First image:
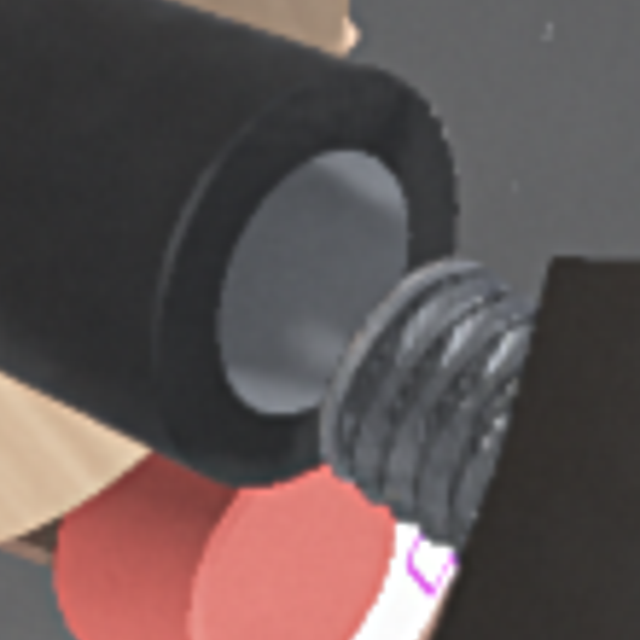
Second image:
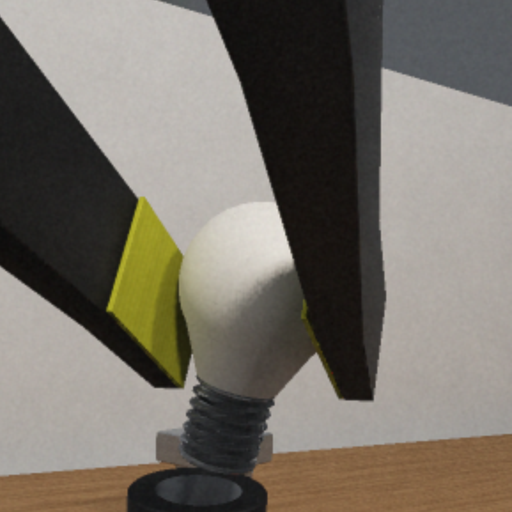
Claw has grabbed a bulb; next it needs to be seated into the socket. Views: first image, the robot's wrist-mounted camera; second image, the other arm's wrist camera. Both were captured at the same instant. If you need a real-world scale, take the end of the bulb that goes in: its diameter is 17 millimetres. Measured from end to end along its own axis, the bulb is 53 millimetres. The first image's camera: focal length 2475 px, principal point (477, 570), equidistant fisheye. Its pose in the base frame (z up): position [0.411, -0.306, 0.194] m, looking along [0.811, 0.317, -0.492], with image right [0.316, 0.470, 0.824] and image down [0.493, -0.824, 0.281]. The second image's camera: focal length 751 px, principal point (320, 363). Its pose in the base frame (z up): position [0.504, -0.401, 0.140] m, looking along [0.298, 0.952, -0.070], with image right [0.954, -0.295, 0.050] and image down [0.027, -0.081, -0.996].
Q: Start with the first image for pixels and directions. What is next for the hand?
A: Tilt the bulb's rear end 9° toward the top of the picture and 8° nearer to the camera, pivoting on its leading end. Shift the bulb 3 mm toward the top of the picture and 2 mm nearer to the camera. Then slide it straight in.
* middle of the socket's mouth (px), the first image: (317, 284)
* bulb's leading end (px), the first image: (401, 365)
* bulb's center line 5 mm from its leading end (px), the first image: (460, 404)
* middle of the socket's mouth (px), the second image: (198, 489)
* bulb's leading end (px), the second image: (216, 458)
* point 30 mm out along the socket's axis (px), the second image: (206, 348)
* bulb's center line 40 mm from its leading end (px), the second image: (268, 273)
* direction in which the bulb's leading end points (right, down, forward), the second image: [-0.28, 0.93, 0.21]
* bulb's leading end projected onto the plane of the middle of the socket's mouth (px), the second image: (214, 491)
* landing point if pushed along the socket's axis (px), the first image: (319, 329)
